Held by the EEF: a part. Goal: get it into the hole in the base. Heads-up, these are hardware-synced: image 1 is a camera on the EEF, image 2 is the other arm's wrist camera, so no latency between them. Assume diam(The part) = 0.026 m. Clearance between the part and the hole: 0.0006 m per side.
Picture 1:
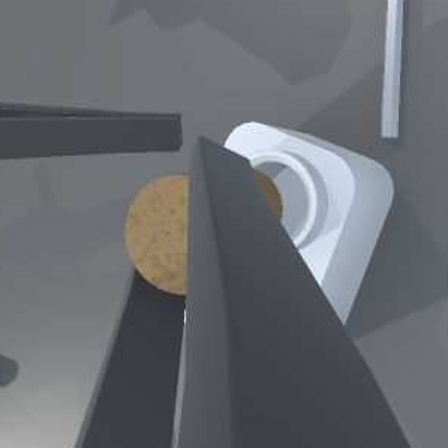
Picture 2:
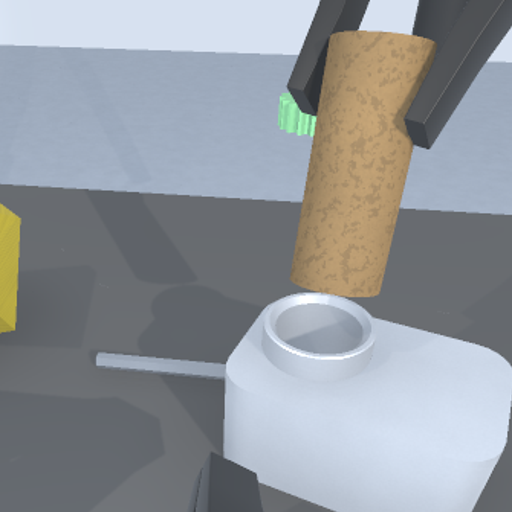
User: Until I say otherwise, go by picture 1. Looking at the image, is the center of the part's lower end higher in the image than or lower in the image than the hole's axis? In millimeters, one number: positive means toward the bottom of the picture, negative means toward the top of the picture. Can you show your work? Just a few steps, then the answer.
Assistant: Tip at [242, 207], hole at [268, 201]
Gap along the axis ≈ 14.7 mm
Pushed straight in, it lands at [264, 207]
Its miss has a component of 6.4 px toward the bottom of the picture
Scale that way ≈ 3.01 px/mm
Offset = 6.4 / 3.01 = 2.1 mm
Final answer: 2.1
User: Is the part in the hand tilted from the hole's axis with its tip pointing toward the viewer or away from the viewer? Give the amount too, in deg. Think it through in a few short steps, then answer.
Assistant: If it were straight, the part would be seen about 31° from end-on
It's seen about 14° from end-on
Its tail end leans 31 - 14 = 17° toward the viewer, so its tip points away from the viewer
Final answer: 17° away
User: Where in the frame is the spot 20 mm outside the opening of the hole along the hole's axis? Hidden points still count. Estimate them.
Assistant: [236, 200]
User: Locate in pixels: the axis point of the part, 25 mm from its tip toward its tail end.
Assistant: [221, 215]
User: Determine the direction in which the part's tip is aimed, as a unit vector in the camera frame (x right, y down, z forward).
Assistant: [0.34, 0.08, 0.94]
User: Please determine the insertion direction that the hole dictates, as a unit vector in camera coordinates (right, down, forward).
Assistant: [0.61, 0.14, 0.78]
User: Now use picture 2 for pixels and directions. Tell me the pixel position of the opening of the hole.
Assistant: [319, 322]
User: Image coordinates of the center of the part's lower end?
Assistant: [334, 284]
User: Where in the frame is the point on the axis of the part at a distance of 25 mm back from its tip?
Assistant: [351, 195]
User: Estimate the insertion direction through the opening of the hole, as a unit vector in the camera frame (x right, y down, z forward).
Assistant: [0.00, 0.76, 0.66]
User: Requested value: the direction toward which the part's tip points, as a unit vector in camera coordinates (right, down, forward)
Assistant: [-0.11, 0.92, 0.39]
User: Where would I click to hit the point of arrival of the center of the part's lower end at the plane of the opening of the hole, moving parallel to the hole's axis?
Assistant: [327, 325]
